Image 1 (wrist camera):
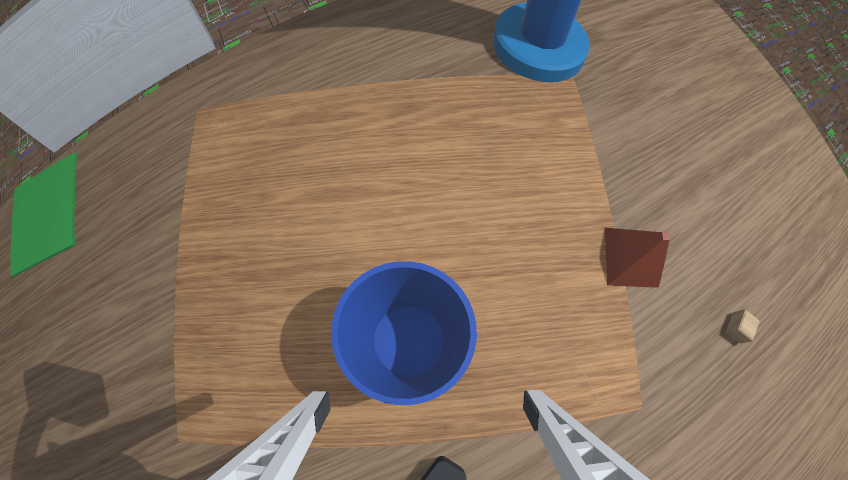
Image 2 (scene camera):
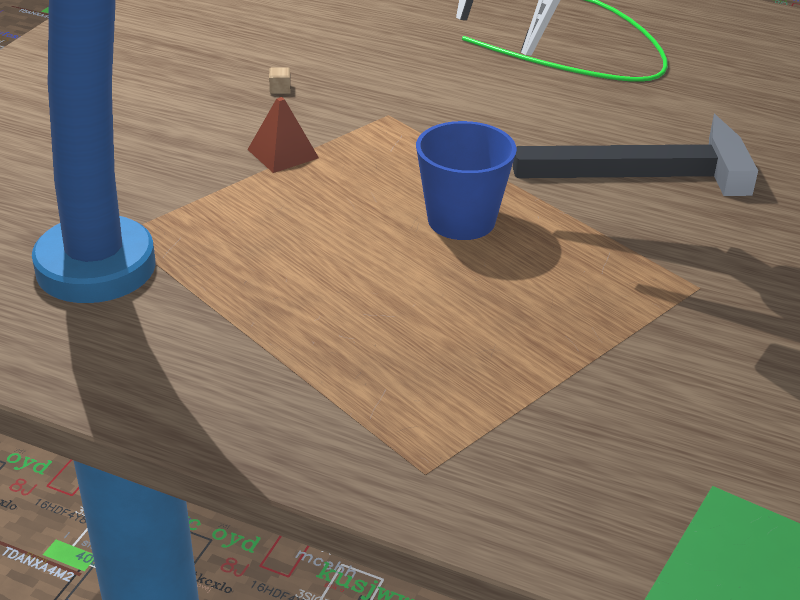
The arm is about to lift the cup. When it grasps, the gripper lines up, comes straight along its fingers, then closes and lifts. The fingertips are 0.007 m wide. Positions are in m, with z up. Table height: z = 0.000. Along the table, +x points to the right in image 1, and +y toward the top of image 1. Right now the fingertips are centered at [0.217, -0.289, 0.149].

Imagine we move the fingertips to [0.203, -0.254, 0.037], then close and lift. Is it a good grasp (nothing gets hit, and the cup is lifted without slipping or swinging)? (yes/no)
no
